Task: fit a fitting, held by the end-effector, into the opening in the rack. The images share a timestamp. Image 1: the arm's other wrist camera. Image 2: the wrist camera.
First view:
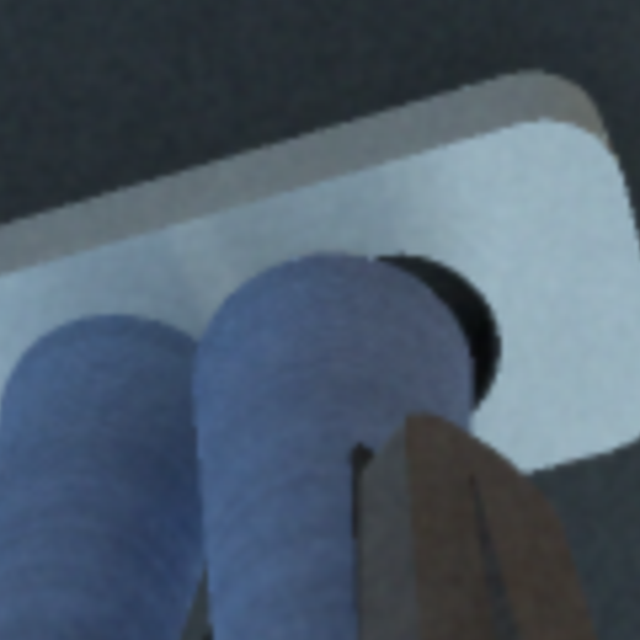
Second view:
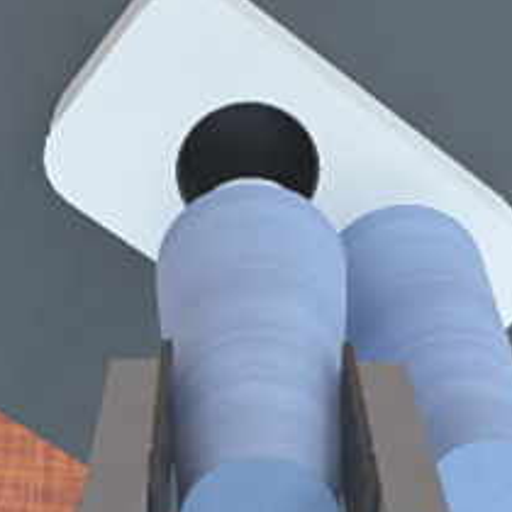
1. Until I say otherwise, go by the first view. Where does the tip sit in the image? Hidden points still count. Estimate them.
x=331, y=328
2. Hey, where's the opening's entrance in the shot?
x=396, y=351
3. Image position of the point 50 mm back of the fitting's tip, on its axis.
x=336, y=588
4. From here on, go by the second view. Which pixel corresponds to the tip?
x=249, y=232
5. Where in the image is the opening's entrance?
x=247, y=171
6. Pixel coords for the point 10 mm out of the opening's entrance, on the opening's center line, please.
x=252, y=196
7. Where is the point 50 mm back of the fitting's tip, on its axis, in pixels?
x=256, y=414
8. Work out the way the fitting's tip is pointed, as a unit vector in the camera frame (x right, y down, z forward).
[0.00, -0.42, 0.91]
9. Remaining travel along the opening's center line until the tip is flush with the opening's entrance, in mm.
4 mm
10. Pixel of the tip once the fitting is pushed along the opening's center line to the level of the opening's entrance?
x=248, y=221
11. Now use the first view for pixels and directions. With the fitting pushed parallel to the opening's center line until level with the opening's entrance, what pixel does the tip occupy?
x=332, y=311
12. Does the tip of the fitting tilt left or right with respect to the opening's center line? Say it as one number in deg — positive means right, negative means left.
-1
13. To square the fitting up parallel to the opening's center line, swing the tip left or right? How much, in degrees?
right, 1 degree
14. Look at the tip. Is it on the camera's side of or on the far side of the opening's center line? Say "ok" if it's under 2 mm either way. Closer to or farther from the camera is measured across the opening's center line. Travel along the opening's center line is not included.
camera's side
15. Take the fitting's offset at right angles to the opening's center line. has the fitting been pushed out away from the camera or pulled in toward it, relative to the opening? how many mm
pulled in toward the camera, 4 mm
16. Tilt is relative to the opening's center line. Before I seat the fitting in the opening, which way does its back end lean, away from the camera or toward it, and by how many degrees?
Toward the camera, by 2 degrees.
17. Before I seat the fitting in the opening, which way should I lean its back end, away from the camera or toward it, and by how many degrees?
Away from the camera, by 2 degrees.
